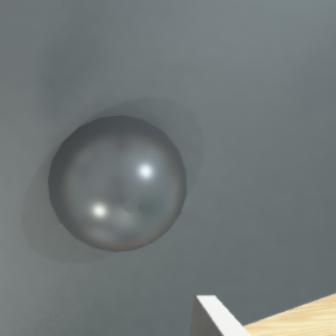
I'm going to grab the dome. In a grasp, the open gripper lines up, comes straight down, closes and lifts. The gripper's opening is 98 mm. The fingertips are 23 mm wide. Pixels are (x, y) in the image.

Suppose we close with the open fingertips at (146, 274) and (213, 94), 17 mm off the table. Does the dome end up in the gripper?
No.
